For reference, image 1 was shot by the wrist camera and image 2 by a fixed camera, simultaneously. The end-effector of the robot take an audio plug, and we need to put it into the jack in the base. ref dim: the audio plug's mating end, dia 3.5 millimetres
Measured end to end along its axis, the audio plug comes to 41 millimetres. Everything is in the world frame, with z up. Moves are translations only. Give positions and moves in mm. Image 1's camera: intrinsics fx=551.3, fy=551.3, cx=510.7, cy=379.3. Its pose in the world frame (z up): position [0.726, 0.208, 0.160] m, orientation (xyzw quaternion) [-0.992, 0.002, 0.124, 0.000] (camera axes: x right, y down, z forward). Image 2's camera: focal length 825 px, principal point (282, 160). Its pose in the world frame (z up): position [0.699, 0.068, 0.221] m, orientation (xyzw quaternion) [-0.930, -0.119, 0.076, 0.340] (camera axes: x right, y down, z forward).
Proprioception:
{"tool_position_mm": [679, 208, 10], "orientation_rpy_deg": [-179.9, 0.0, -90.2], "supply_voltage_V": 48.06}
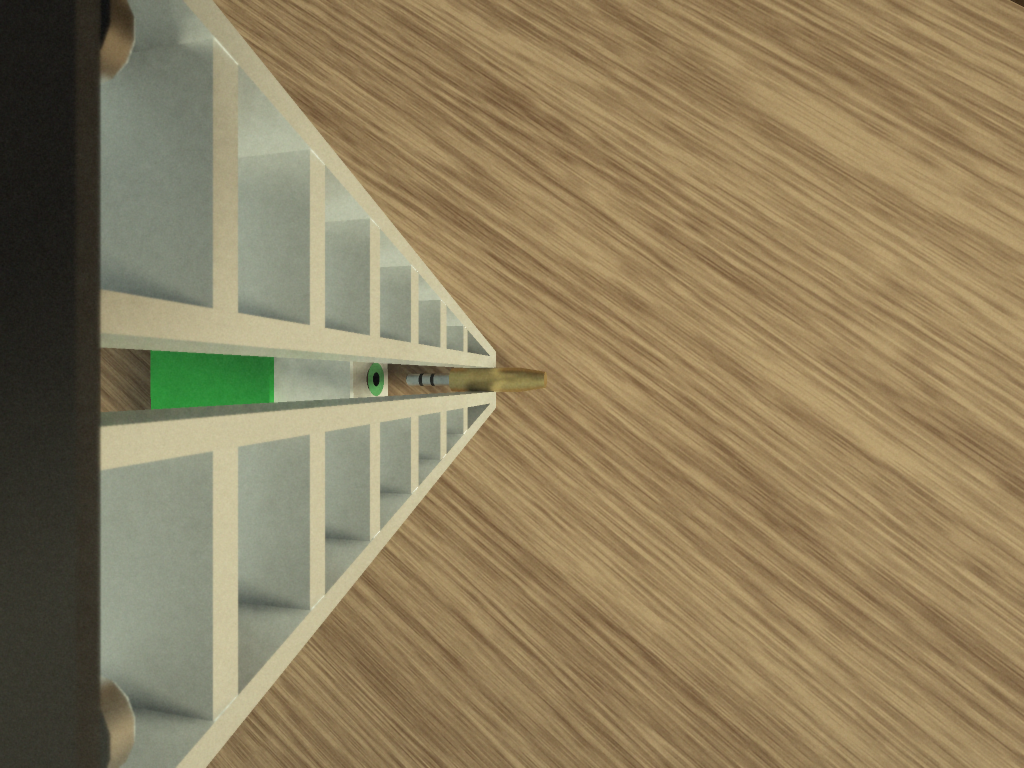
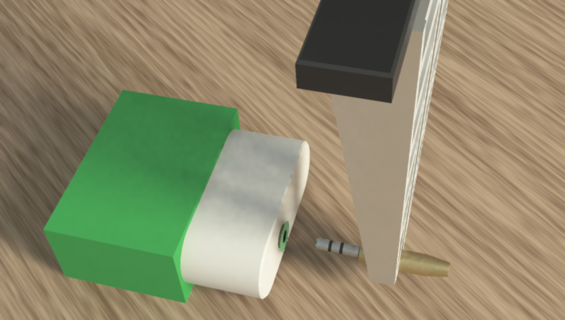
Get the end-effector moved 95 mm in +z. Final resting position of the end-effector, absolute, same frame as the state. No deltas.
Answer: [679, 208, 105]
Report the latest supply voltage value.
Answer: 48.06 V
